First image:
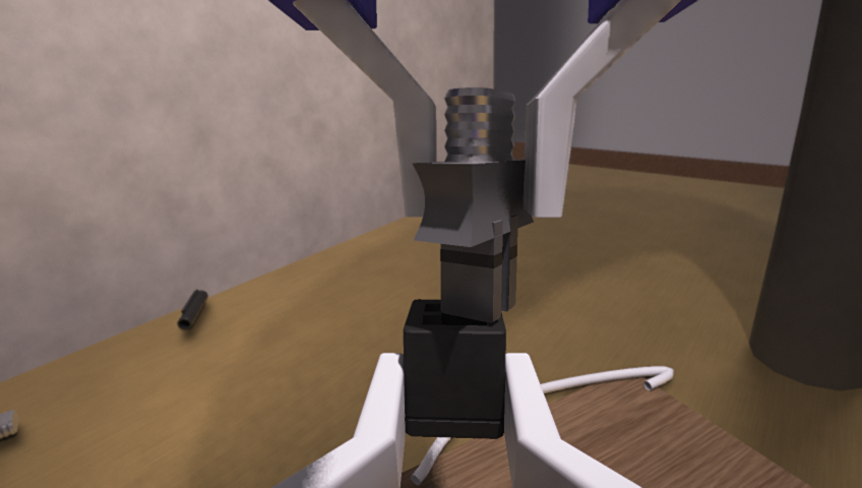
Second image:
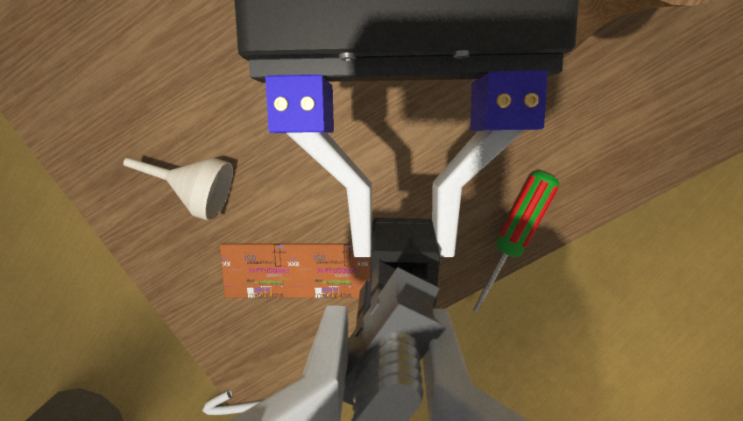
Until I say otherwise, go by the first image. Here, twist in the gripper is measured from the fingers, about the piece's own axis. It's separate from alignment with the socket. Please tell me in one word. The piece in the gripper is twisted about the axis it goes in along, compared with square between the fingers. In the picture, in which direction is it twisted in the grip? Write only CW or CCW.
CW
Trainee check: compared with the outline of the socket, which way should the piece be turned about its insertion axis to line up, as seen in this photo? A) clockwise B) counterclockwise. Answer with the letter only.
B
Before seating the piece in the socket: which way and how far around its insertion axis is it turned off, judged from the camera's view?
clockwise 28°
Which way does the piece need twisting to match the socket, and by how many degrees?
Counterclockwise, 28°
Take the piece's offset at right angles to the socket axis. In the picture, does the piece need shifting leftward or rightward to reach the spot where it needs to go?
It needs shifting leftward.
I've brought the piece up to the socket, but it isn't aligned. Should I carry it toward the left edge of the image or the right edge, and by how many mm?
The left edge, 5.4 mm
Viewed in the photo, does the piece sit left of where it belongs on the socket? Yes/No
No
